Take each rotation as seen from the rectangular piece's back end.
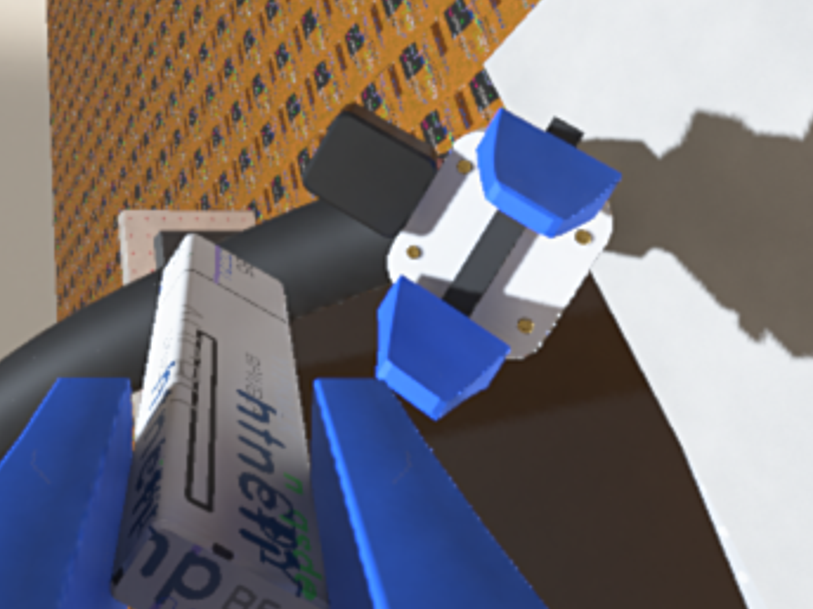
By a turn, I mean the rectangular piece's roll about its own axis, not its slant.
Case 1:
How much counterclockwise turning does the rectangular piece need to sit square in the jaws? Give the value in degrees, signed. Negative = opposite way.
31
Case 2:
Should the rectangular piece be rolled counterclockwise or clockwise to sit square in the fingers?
Counterclockwise
